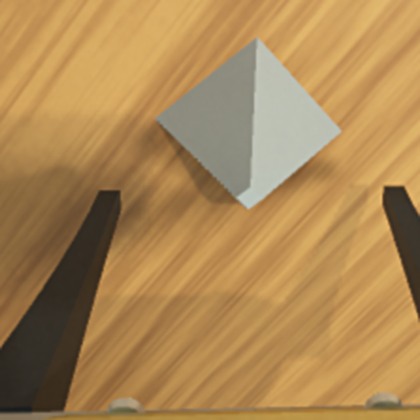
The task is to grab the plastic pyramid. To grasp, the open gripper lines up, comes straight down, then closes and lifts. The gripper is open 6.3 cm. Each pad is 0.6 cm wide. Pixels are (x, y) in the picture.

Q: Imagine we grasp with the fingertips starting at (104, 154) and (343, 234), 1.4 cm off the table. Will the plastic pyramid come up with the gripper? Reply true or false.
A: false
